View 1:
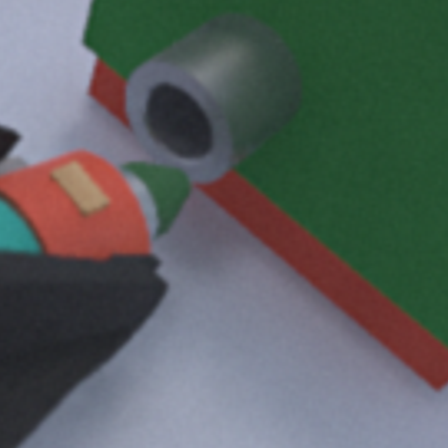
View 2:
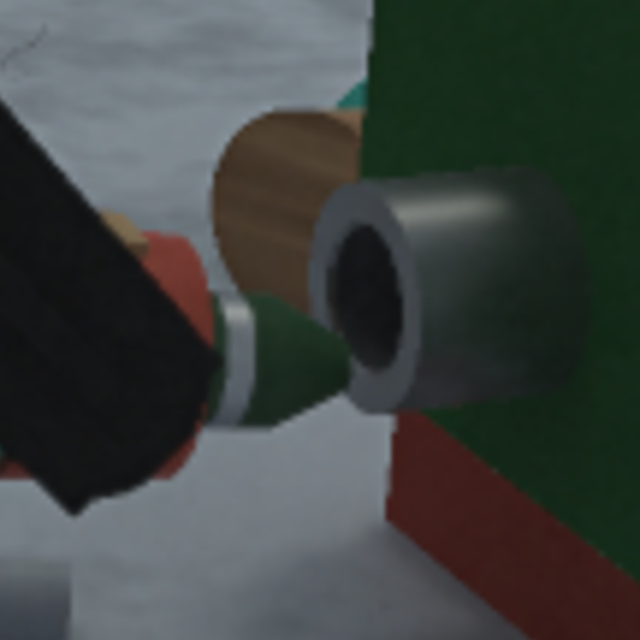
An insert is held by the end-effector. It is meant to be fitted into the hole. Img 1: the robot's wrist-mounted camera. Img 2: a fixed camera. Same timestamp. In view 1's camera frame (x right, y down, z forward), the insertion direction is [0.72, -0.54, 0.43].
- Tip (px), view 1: x=180, y=182
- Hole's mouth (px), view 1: x=176, y=124
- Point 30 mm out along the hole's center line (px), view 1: x=30, y=230
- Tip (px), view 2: x=342, y=366
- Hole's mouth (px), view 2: x=363, y=299
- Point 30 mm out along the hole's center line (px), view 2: x=50, y=335
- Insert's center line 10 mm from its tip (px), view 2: x=233, y=360
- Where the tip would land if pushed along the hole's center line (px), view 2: x=397, y=360
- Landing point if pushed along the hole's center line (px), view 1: x=203, y=164

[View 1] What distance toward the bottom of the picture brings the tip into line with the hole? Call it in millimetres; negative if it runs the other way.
-7.2

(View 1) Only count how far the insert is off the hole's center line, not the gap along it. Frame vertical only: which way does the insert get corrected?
Toward the top

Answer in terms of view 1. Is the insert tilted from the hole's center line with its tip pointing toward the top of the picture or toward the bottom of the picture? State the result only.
Down

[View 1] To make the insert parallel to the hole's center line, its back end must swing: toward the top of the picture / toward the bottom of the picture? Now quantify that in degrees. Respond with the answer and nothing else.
Down, 10.0 degrees

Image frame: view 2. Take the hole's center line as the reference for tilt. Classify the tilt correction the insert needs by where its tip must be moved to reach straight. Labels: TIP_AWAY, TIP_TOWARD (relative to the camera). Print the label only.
TIP_AWAY

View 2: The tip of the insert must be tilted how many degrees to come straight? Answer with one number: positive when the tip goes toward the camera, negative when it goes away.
-4.8°

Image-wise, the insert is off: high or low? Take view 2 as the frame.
Low
